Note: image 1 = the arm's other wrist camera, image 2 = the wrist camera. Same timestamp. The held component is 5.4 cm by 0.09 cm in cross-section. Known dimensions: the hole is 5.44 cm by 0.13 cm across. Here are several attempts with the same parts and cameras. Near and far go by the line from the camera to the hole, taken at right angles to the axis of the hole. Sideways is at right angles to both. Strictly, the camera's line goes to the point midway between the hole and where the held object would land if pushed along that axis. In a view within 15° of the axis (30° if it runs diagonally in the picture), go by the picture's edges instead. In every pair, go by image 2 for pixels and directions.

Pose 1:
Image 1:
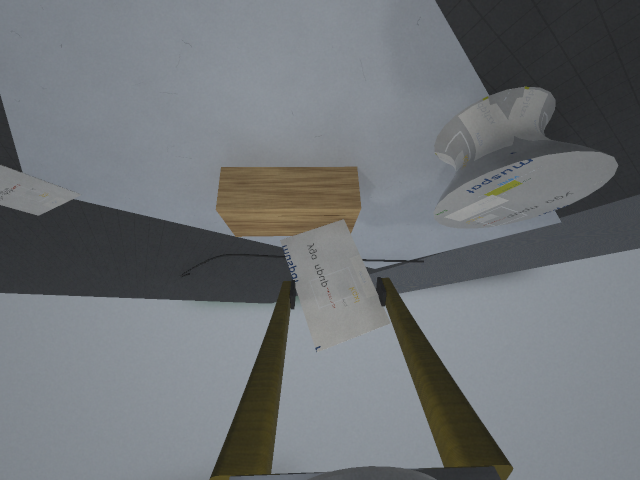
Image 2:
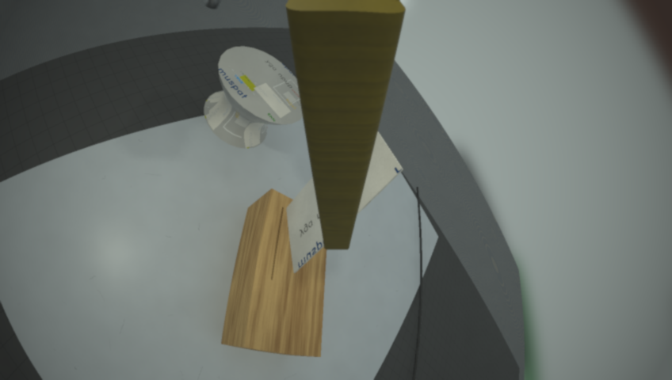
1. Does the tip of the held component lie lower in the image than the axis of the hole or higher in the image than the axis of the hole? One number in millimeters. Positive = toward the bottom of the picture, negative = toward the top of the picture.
2
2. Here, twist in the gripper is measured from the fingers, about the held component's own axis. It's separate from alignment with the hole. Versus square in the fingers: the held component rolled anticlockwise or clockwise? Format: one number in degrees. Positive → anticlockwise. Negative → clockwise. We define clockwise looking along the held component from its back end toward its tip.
0.4
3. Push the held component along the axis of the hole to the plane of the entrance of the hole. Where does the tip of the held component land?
(280, 242)

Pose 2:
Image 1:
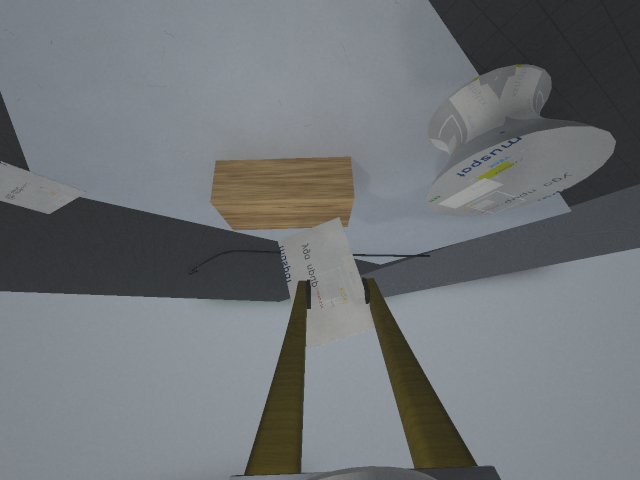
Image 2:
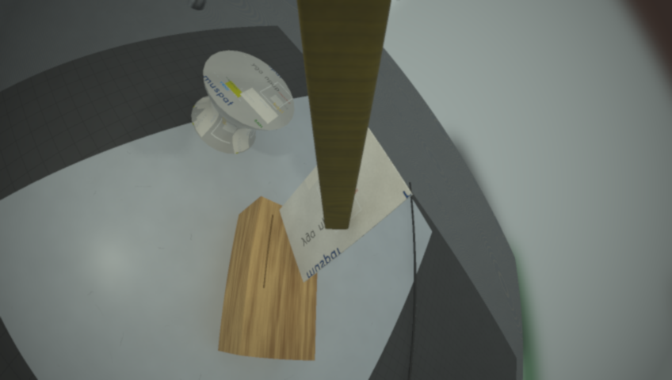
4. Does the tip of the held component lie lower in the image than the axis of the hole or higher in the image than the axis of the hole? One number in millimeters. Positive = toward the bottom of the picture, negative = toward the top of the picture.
3
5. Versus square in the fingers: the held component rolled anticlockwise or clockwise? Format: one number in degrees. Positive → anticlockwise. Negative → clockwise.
17.0
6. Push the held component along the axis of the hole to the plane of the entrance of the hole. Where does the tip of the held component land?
(276, 250)

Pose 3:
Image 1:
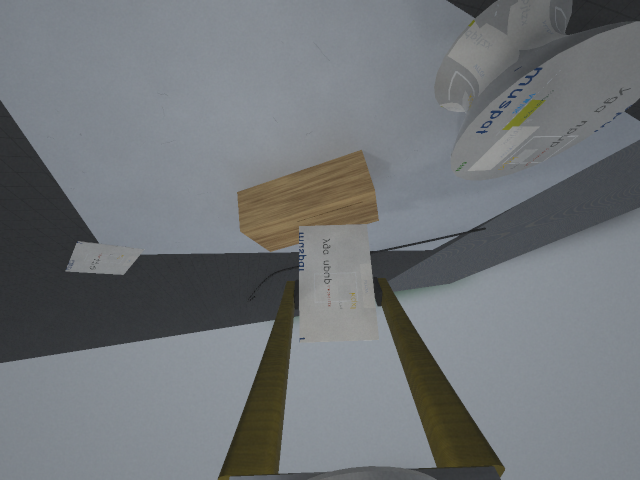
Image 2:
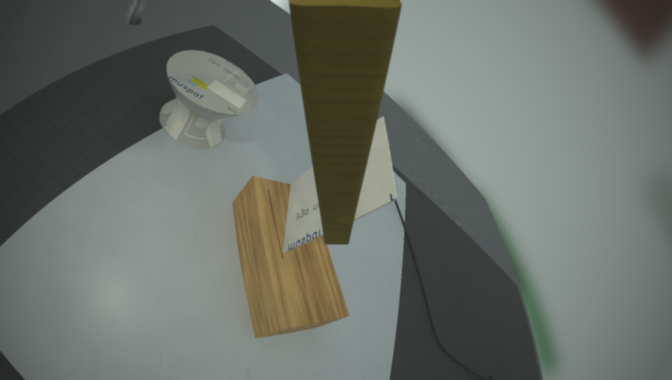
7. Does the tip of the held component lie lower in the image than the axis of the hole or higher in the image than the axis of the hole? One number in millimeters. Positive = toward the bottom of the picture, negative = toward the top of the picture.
3
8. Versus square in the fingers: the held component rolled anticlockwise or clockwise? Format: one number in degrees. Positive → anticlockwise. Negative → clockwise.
0.0
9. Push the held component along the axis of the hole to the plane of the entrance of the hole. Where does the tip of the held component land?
(279, 222)

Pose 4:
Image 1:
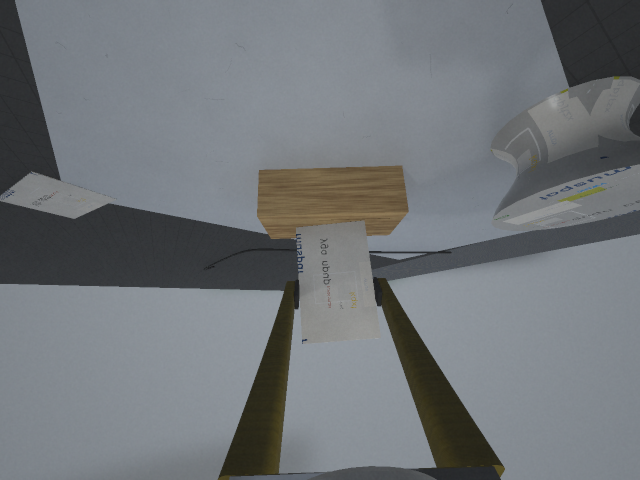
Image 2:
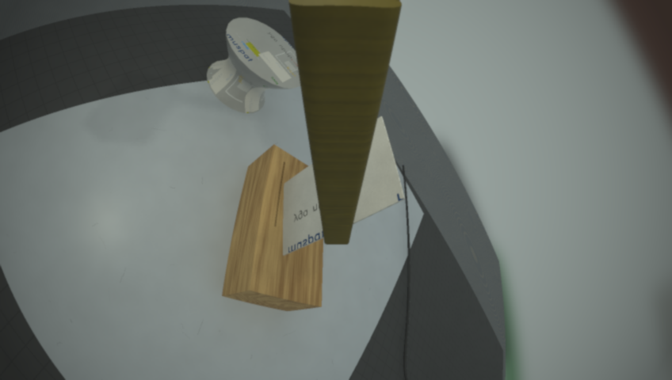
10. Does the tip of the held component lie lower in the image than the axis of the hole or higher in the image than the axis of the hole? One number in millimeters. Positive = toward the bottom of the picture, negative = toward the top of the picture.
16
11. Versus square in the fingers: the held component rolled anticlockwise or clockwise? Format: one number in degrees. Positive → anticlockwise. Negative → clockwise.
4.4
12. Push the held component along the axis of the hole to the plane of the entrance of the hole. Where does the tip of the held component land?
(282, 218)
